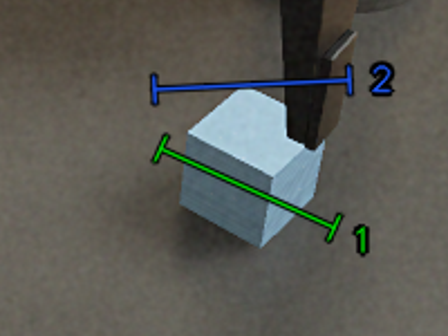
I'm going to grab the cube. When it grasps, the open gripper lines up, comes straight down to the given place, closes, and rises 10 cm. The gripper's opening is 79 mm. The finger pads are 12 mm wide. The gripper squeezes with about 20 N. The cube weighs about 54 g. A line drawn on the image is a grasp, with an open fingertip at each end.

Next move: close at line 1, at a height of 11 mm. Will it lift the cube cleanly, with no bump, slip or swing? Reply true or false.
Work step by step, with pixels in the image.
Open fingertips: (160, 148) and (334, 227)
Way in: clear.
The fingers overlap it by 28 mm from their tips.
Width at the pads: 39 mm
Once gripped, the pads press on it about 5° from head-on.
Weight: about 54 g
Center of mass: (251, 165), 4 mm horizontally from the middle of where it's gripped
The pads can hold that.
Answer: true
